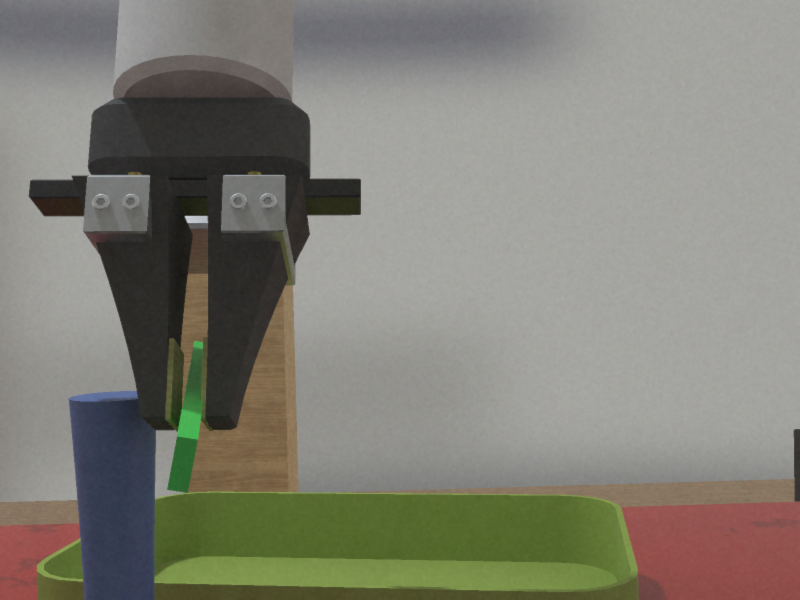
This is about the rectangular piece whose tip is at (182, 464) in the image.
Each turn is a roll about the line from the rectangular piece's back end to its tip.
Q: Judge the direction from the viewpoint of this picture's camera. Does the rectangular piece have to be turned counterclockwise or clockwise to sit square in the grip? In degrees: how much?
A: counterclockwise, 13°

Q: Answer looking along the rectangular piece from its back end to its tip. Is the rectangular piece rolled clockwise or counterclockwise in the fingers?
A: counterclockwise

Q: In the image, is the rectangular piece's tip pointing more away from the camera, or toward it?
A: toward
